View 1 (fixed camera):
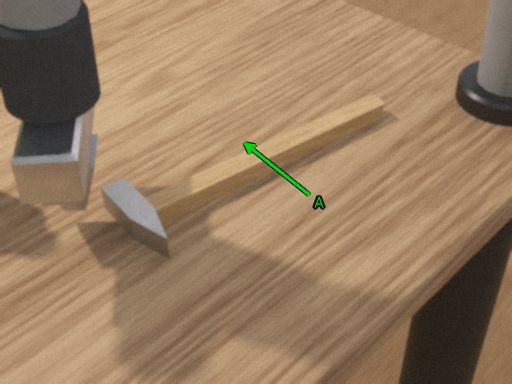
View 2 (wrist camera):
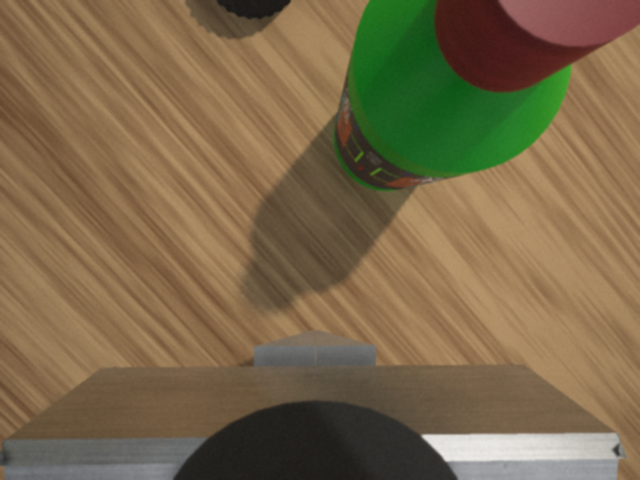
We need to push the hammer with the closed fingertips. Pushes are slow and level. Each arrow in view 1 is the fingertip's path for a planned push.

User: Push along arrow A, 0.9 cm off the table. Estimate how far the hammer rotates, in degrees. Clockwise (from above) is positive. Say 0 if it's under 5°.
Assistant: -21

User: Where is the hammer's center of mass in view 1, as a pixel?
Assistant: (160, 203)
